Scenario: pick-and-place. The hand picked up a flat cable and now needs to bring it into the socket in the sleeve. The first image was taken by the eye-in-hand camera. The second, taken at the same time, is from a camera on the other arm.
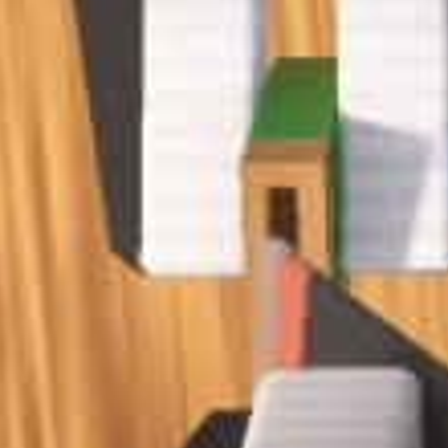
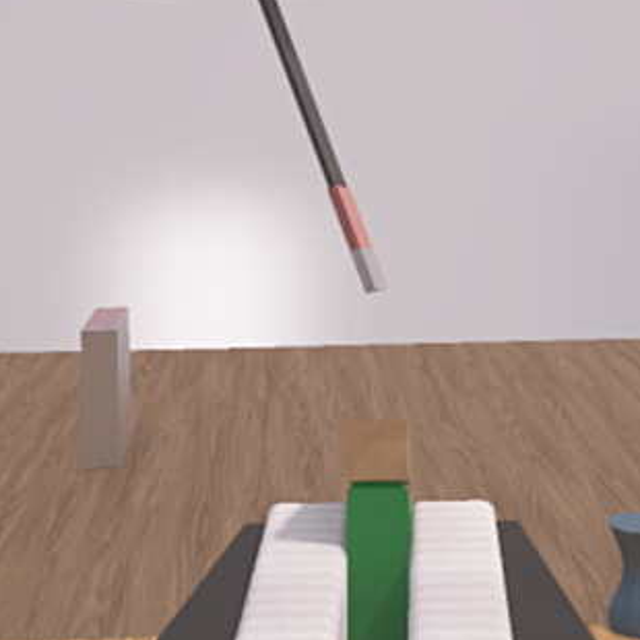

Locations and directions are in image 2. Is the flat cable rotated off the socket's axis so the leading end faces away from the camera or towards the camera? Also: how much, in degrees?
8 deg away
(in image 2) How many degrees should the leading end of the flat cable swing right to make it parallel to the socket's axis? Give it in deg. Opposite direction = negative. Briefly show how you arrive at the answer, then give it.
Leading end at (377, 290)
20 mm back along its center line: (301, 90)
If it were straight, that would be at (374, 84)
The difference has a component of 72.3 px left
At about 10.52 px/mm, that's 72.3 / 10.52 = 6.9 mm
Its tail end leans asin(6.9 / 20) = 20° that way, so its leading end points right
=> -20
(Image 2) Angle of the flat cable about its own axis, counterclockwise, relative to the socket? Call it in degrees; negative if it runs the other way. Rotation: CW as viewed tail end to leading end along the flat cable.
-6
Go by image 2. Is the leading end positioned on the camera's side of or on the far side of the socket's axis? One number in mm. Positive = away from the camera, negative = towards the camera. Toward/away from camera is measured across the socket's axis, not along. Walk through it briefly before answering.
Image 2: leading end at (377, 290), socket at (379, 426)
Image 1: leading end at (264, 323), socket at (285, 271)
Let g be the gap along the axis, d the offset away from image 2's camera, and s the offset to the right in image 2
s ≈ -0.1 mm
In image 2 it looks 12.3 mm out along the axis: 1.0 g - 0.07 d = 12.3
In image 1 it looks 3.1 mm out along the axis: 0.37 g + 0.89 d + 0.28 s = 3.1
Solving: g = 12.2 mm, d = -1.6 mm
=> -1.6
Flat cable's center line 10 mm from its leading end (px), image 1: (308, 361)
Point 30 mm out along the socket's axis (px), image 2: (375, 110)
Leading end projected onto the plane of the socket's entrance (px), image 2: (378, 425)
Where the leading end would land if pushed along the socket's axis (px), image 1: (284, 248)
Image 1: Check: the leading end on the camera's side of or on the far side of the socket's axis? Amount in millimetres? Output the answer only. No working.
1.4 mm to the camera's side
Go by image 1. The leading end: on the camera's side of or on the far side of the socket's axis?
Camera's side
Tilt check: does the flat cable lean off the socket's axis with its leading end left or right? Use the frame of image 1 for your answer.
Left
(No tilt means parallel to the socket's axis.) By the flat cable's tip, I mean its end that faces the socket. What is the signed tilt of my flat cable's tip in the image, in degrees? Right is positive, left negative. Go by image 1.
-17°
